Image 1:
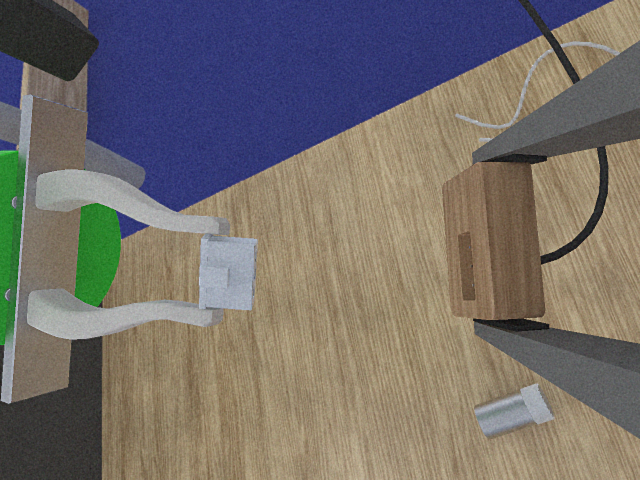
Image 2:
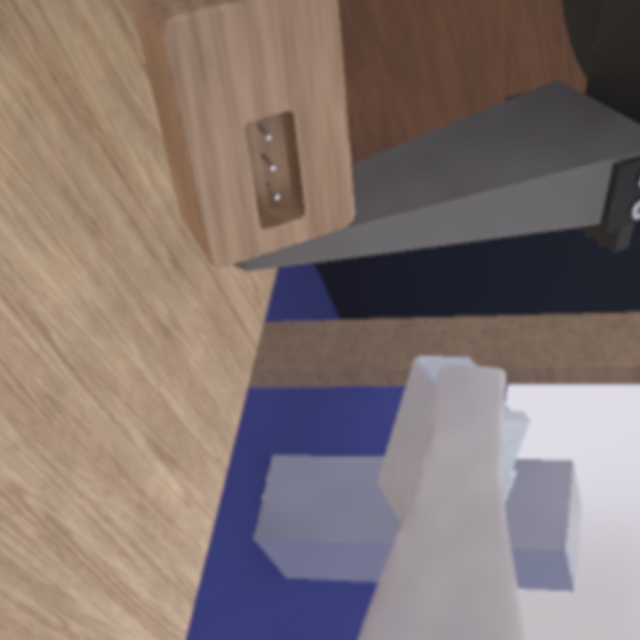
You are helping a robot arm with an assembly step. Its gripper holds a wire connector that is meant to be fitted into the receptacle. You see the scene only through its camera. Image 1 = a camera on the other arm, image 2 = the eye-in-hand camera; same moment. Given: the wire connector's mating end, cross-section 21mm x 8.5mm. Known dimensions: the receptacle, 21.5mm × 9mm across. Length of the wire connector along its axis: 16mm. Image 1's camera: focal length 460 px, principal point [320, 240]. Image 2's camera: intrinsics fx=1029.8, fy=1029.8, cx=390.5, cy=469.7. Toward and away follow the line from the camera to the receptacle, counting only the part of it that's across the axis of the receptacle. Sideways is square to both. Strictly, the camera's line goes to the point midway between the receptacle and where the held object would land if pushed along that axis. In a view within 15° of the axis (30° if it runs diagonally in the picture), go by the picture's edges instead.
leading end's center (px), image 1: [254, 274]
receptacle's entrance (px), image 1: [466, 266]
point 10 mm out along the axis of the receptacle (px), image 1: [436, 267]
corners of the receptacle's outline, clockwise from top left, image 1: [457, 234], [470, 230], [475, 300], [462, 300]
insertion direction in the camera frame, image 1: [0.99, -0.03, 0.14]
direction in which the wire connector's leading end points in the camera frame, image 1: [1.00, 0.08, 0.05]
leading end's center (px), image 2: [421, 421]
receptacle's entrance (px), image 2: [276, 172]
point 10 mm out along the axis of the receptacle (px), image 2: [298, 200]
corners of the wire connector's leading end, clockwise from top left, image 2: [414, 355], [471, 356], [429, 481], [375, 484]
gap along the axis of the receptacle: 66.5 mm
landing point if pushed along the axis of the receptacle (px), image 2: [245, 181]
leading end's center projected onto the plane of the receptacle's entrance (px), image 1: [458, 267]
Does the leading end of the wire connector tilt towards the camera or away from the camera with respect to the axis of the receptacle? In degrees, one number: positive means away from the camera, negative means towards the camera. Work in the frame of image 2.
8
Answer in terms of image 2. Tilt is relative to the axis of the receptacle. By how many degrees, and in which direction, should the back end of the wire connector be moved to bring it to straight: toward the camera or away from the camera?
8°, away from the camera
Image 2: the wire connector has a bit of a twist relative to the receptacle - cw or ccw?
cw
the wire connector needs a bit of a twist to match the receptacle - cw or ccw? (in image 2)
ccw
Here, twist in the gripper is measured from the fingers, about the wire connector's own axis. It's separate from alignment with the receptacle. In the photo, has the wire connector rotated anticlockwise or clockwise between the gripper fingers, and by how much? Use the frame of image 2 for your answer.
It has rotated 13° clockwise between the fingers.
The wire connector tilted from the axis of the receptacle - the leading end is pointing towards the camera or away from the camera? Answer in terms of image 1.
towards
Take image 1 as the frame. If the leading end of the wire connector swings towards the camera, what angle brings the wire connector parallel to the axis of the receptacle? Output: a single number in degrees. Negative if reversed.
-5
